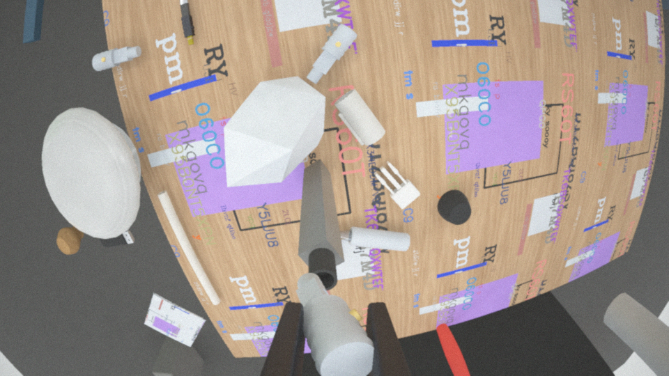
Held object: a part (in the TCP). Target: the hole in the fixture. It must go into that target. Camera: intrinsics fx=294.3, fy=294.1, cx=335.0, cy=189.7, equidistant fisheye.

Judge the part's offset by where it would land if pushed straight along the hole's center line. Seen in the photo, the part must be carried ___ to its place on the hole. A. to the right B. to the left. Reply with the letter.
A
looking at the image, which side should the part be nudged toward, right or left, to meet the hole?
right
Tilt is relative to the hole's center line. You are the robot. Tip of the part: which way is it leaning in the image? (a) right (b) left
b
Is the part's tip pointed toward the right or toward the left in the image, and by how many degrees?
Toward the left, 12.5°
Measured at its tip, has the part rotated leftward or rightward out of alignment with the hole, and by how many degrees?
Leftward, 12.5°
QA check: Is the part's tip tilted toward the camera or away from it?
The tip is tilted 14.6° away from the camera.
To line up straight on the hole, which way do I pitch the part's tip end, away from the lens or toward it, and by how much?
Toward the lens, 14.6°
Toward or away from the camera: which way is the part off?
Toward the camera
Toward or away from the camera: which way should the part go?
Away from the camera
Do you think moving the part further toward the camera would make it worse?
Yes
